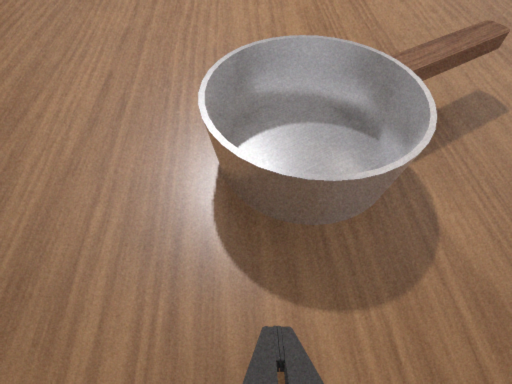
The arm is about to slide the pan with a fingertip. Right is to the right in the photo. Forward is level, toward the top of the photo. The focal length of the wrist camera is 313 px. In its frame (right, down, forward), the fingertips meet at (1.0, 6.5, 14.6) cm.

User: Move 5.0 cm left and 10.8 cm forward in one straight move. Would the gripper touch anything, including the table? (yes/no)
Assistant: no
